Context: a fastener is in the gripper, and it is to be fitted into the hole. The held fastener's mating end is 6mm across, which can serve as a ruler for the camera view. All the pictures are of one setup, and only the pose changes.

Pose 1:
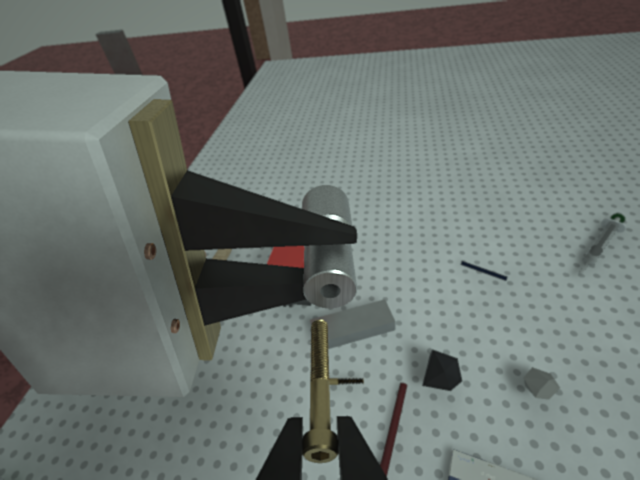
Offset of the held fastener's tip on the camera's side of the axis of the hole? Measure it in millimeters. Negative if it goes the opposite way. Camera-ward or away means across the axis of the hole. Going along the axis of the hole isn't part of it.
-15.9
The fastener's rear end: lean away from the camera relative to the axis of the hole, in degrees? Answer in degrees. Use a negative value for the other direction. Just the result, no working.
-2.7

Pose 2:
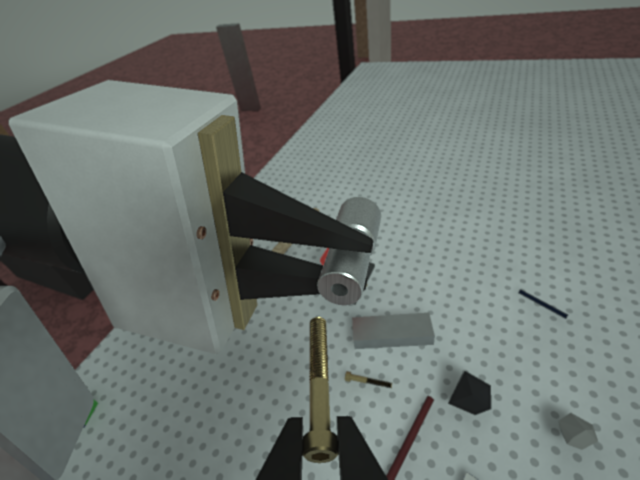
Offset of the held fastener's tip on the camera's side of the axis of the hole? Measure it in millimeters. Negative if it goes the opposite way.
-1.2
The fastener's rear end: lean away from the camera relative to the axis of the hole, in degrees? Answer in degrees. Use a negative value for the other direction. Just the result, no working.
-3.0

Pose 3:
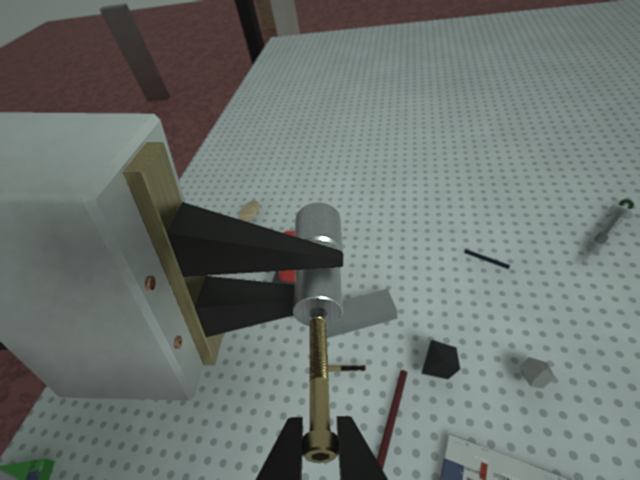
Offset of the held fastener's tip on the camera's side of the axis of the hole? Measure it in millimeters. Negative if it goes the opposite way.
-1.4
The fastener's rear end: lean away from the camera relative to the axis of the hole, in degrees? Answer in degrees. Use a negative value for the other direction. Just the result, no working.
-4.1
